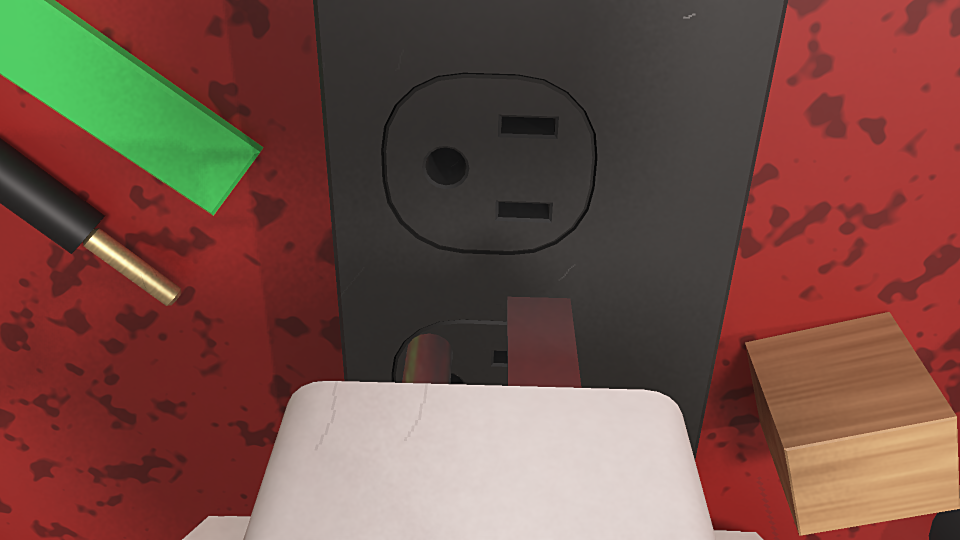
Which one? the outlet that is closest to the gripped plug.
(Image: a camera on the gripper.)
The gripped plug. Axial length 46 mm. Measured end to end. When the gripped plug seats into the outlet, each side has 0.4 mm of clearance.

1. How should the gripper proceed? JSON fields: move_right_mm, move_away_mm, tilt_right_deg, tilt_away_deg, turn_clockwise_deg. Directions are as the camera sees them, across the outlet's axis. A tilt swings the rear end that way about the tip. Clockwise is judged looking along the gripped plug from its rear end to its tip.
{"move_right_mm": -1.3, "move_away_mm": -4.5, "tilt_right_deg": -1, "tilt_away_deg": 0, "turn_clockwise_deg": 0}
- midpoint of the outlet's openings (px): x=488, y=169
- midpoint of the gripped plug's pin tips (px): x=486, y=350
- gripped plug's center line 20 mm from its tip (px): x=482, y=492
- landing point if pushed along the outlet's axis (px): x=495, y=199
